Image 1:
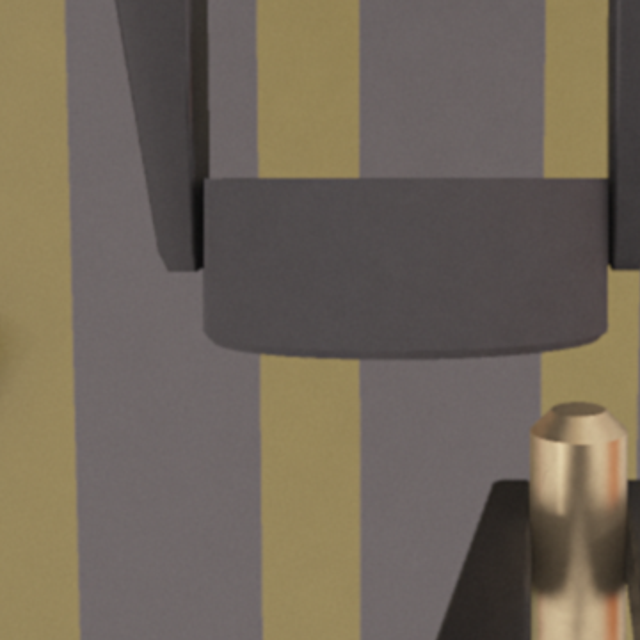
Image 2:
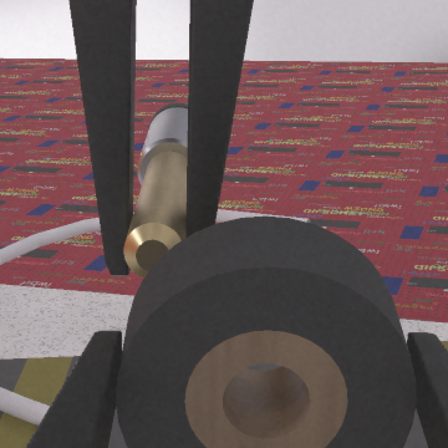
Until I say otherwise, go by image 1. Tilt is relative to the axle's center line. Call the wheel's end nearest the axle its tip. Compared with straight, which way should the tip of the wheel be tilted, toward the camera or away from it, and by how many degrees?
Away from the camera, 7°

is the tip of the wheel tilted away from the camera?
no

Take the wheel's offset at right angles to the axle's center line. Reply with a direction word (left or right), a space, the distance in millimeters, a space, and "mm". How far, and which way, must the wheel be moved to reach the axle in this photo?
right 14.3 mm

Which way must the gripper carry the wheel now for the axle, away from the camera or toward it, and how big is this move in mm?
Toward the camera, 9.5 mm.

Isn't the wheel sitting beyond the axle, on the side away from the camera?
Yes

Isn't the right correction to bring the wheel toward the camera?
Yes
